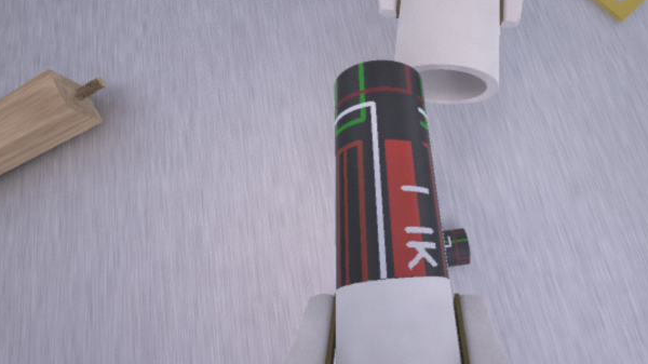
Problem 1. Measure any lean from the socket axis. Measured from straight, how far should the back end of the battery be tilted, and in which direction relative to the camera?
11°, away from the camera

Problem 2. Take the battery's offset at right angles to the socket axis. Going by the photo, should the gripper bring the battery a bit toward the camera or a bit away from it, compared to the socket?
A bit away from the camera, 9 mm.

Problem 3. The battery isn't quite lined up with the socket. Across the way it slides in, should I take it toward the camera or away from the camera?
away

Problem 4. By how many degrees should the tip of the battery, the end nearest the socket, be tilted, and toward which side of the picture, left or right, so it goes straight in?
10° to the right

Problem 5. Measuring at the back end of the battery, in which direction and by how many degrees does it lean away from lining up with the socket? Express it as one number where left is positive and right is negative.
-10°

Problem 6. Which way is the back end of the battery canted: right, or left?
It's canted right.

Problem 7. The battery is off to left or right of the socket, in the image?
Left

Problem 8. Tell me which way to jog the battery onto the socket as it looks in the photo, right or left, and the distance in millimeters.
Right, 17 millimeters
